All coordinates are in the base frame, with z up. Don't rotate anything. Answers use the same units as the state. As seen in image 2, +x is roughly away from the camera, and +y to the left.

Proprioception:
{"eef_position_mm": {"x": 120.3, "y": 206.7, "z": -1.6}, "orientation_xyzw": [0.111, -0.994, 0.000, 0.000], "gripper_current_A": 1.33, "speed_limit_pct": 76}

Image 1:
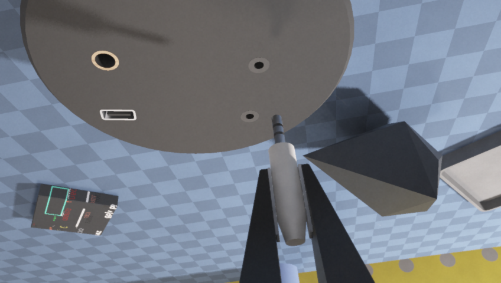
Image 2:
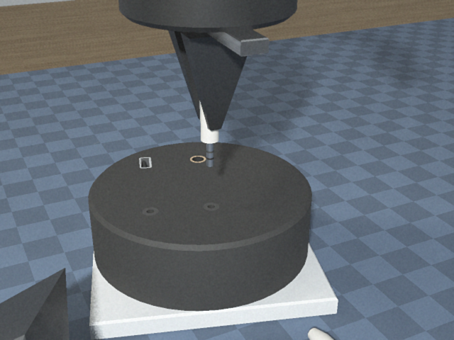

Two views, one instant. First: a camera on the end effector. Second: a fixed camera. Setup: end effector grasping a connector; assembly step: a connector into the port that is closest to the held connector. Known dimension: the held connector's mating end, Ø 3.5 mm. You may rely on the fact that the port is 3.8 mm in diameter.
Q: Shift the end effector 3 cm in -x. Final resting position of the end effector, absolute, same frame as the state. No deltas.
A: {"x": 90.3, "y": 206.7, "z": -1.6}
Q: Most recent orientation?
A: [0.111, -0.994, 0.000, 0.000]
